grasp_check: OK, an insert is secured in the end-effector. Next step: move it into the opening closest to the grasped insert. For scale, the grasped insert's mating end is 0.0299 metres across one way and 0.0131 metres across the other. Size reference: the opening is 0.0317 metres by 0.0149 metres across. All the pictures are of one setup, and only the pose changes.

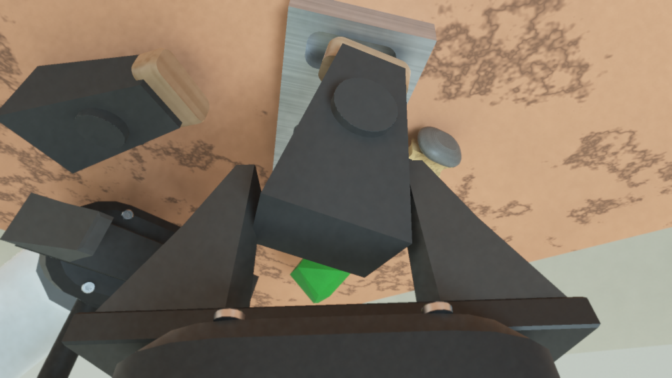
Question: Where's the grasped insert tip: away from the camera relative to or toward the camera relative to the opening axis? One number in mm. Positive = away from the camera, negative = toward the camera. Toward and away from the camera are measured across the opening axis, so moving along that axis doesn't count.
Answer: -0.2
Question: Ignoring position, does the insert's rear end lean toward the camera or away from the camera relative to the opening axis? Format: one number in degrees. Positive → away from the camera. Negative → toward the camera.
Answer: 4.3
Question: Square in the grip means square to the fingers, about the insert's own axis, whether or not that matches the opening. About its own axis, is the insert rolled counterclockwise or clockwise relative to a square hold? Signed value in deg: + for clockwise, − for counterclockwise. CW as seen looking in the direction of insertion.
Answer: 16.4
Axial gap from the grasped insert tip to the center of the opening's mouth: 2.7 mm

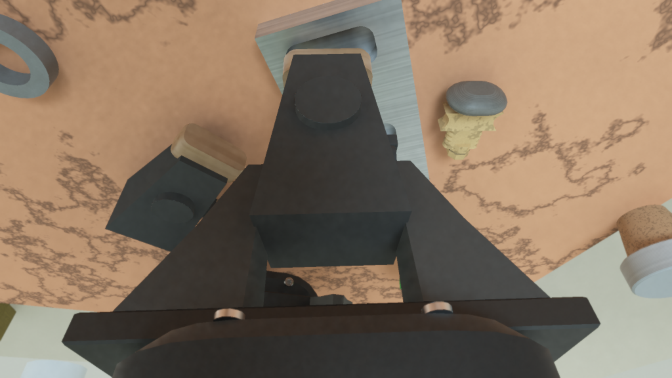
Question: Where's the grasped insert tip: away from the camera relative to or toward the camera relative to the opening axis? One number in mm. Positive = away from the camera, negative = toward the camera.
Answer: 1.9
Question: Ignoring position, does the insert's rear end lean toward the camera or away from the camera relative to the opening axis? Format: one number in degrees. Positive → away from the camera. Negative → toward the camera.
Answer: 6.3
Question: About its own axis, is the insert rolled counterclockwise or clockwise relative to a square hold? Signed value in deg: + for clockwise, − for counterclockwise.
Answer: 0.0
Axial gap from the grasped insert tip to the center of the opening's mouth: 2.4 mm
